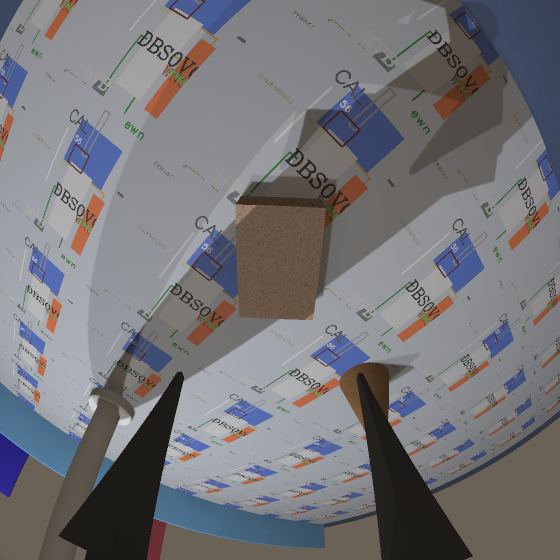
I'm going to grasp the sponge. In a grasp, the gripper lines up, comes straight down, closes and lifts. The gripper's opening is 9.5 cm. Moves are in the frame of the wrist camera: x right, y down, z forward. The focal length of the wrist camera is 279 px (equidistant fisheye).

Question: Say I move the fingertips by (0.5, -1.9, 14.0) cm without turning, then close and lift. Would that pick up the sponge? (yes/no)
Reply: no

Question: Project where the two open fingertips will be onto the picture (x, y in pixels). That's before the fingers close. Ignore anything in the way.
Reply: (232, 312) and (325, 311)

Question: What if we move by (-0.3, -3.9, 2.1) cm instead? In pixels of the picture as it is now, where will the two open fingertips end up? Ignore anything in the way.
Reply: (187, 302) and (346, 301)

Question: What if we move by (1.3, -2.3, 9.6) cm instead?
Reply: (232, 314) and (342, 313)

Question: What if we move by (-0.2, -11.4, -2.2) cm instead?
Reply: (166, 153) and (362, 146)

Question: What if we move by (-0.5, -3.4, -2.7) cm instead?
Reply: (149, 320) and (366, 320)

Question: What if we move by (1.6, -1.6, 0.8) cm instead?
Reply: (213, 344) and (382, 341)

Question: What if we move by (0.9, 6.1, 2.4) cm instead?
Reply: (214, 444) and (353, 443)

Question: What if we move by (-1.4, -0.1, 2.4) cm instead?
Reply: (175, 358) and (325, 361)

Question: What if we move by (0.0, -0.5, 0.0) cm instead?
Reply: (183, 366) and (358, 367)
